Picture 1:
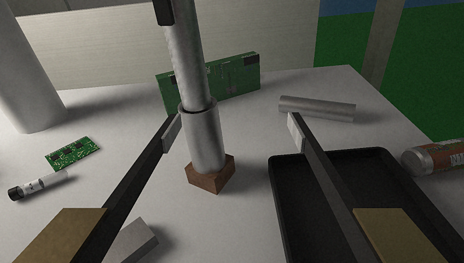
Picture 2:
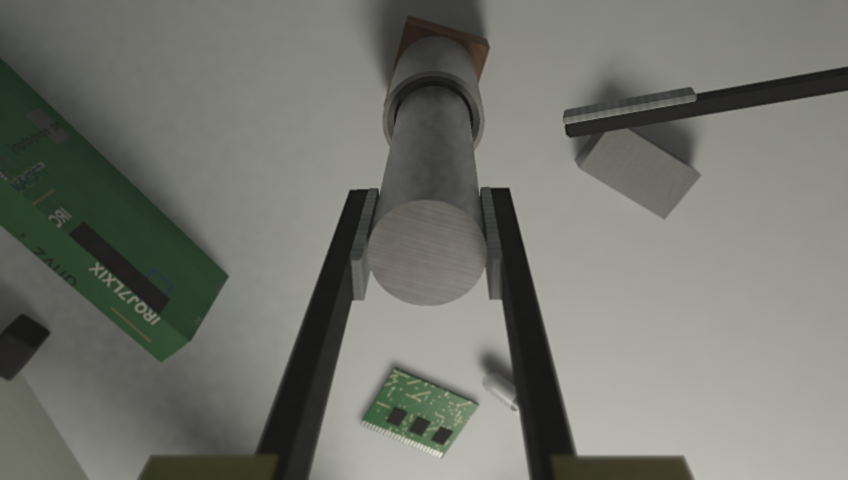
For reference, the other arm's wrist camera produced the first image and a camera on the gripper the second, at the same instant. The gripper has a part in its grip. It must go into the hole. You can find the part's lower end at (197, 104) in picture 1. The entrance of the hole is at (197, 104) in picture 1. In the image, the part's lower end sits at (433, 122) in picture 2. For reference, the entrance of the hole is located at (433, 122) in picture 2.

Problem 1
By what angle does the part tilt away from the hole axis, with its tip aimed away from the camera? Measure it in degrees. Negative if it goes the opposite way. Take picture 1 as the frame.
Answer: -0.1
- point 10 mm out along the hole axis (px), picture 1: (195, 93)
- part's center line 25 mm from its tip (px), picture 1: (191, 74)
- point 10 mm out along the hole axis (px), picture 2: (432, 131)
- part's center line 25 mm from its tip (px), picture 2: (432, 148)
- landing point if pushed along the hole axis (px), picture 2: (433, 122)
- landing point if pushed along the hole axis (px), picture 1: (197, 104)
